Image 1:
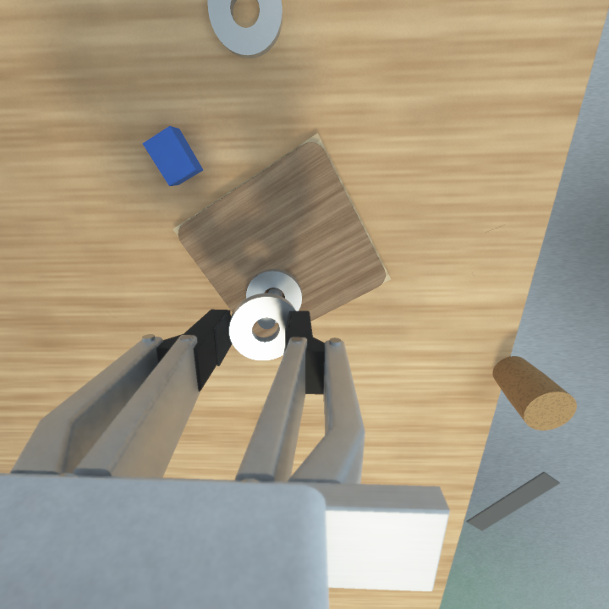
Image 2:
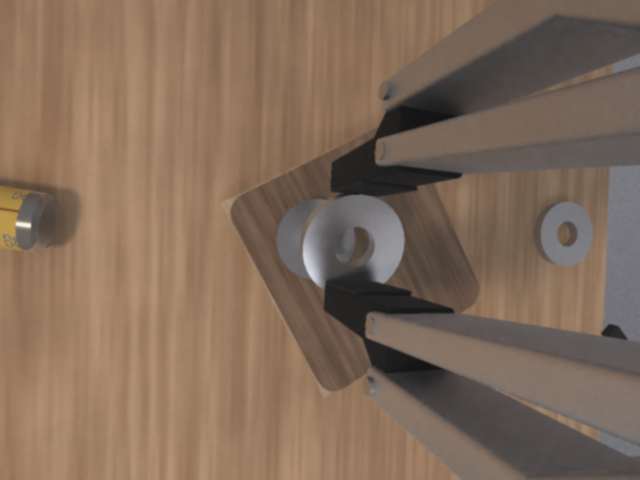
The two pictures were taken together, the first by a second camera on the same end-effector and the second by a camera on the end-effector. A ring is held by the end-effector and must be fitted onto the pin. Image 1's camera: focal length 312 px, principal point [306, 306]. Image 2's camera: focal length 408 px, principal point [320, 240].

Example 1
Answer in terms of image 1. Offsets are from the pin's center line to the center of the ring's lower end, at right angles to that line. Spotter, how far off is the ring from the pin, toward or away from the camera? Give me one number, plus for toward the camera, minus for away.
+1.6 mm
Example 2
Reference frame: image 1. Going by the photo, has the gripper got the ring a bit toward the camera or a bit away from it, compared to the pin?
A bit toward the camera, 1.6 mm.
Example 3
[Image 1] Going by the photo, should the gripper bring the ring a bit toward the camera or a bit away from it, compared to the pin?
A bit away from the camera, 1.6 mm.
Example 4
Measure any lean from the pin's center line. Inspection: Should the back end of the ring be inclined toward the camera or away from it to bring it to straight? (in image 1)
The back end should be inclined 5° away from the camera.
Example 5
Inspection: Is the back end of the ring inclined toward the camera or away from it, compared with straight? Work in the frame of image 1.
The back end is inclined 5° toward the camera.
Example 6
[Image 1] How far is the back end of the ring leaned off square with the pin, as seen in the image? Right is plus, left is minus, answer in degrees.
14°
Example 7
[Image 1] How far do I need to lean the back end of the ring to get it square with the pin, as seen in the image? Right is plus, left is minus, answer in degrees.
-14°
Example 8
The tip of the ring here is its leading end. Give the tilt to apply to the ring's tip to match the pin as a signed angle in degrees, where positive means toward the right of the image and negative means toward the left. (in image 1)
+14°
